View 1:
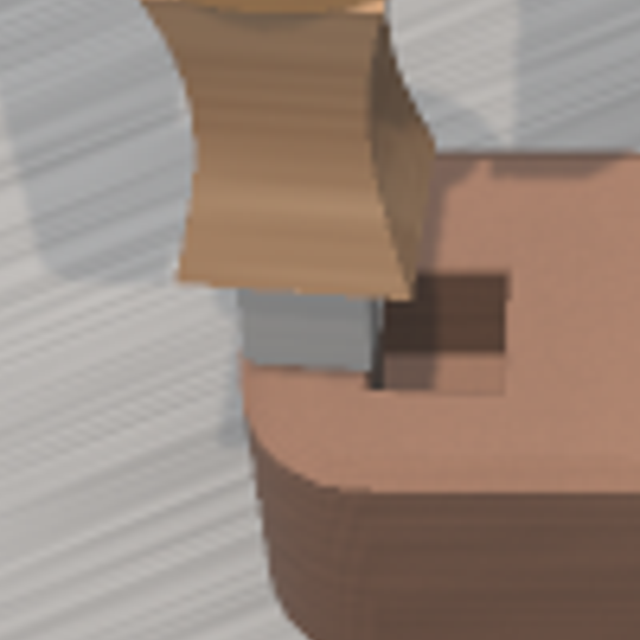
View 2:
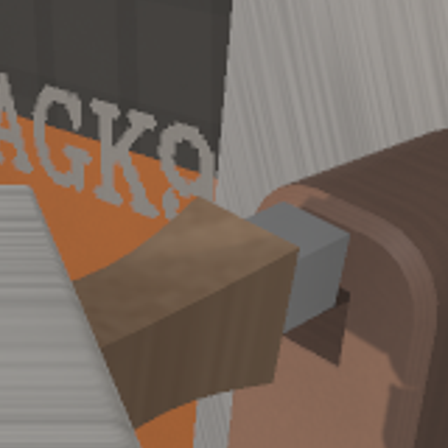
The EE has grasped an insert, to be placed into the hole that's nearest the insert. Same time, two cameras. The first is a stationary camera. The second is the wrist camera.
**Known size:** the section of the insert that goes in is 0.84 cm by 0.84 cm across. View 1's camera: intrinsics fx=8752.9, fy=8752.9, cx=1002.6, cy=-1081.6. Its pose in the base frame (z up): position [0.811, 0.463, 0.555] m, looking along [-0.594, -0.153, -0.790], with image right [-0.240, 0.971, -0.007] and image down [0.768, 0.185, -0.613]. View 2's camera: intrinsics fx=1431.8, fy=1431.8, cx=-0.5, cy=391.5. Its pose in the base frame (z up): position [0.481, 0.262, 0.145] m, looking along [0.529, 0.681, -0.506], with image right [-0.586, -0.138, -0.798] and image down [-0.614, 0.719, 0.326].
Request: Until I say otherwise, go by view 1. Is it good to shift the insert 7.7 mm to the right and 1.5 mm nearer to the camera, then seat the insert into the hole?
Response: Not yet. Tilt the insert's back end 5° nearer to the camera, pivoting on its tip. Turn it 4° anticlockwise, as seen from its back end. Then make that move, and push it straight in.
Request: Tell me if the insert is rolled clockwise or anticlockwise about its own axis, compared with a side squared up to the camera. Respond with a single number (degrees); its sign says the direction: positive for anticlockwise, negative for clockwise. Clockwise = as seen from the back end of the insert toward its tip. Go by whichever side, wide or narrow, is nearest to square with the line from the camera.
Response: -13
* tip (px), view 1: (318, 315)
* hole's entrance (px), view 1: (437, 328)
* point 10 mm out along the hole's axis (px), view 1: (428, 254)
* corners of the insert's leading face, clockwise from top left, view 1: (266, 261), (386, 269), (370, 371), (249, 362)
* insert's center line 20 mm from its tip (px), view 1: (298, 140)
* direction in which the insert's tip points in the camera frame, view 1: [0.01, 0.68, 0.73]
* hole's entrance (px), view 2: (310, 314)
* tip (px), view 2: (311, 252)
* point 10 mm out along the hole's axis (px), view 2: (243, 343)
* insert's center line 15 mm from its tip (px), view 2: (215, 300)
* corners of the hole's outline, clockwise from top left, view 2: (284, 261), (348, 293), (337, 367), (275, 333)
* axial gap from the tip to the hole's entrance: 1.4 mm
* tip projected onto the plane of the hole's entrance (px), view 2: (320, 248)
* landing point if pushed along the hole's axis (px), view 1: (319, 326)
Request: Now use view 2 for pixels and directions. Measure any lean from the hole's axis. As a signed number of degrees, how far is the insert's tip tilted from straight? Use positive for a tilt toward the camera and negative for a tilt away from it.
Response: -4°
